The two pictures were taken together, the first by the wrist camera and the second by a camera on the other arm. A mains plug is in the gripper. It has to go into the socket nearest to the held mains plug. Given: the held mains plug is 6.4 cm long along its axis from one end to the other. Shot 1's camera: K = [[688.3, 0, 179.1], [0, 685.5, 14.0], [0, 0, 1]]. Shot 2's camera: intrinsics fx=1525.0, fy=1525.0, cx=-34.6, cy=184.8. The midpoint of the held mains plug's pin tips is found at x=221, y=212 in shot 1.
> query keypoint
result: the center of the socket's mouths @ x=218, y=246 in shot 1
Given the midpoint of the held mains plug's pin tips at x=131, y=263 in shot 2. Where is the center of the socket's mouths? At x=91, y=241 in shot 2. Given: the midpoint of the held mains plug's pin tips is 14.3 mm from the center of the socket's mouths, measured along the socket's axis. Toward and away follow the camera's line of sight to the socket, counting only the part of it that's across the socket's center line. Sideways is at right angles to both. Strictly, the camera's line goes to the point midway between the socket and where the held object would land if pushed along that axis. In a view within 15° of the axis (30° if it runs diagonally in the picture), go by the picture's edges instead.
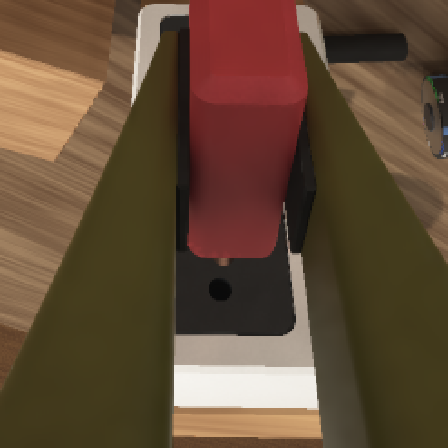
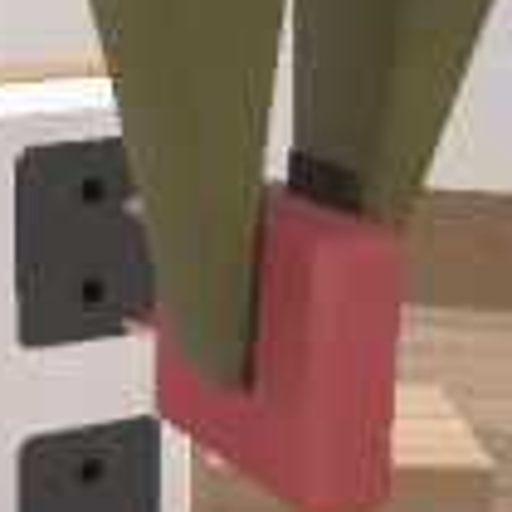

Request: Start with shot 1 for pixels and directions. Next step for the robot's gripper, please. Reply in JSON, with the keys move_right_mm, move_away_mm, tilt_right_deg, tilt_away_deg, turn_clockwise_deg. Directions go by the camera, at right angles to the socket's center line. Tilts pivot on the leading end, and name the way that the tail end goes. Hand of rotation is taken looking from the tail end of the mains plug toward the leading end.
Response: {"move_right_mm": 0.0, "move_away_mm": -0.3, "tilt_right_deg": 0, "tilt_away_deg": 0, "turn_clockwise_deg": 0}

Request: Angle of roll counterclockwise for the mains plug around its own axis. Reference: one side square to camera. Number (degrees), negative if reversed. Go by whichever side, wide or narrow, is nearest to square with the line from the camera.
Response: +6.5

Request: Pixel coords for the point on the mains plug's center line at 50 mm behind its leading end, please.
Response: x=237, y=46

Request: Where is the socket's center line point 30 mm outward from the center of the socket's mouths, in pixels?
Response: x=225, y=170

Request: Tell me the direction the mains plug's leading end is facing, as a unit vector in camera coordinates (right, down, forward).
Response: [0.00, 0.72, 0.70]

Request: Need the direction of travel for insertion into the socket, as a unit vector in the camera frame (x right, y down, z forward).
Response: [0.00, 0.72, 0.70]

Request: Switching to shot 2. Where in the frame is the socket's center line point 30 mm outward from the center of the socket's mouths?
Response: x=178, y=286

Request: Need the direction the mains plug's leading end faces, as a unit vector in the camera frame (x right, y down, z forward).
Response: [-0.39, -0.21, 0.90]

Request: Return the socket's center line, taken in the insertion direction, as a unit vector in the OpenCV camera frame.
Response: [-0.39, -0.21, 0.90]

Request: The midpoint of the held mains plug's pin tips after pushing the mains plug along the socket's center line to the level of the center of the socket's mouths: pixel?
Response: x=91, y=243

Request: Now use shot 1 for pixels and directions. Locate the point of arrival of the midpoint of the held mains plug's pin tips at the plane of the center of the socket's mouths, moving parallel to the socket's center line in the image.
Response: x=218, y=245

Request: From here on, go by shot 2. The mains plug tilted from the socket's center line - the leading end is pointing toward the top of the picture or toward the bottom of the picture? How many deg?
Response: 0.0°
